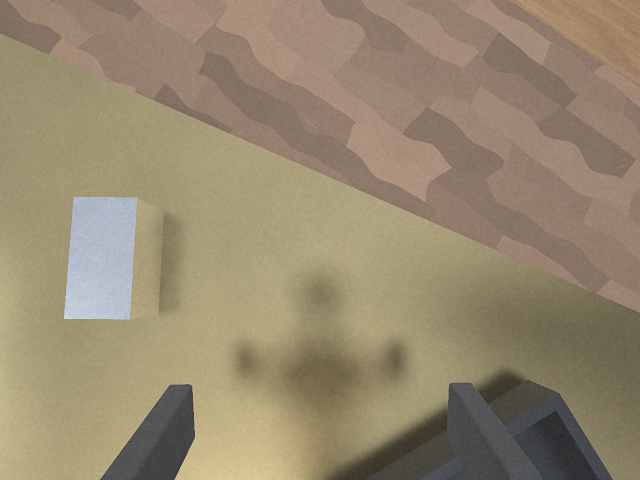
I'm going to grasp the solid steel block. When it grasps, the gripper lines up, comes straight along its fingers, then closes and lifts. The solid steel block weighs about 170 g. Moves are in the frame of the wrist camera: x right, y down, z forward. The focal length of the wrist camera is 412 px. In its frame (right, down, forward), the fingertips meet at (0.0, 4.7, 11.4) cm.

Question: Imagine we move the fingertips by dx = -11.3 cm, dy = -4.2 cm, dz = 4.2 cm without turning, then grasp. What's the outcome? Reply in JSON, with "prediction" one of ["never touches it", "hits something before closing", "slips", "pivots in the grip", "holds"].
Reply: {"prediction": "hits something before closing"}
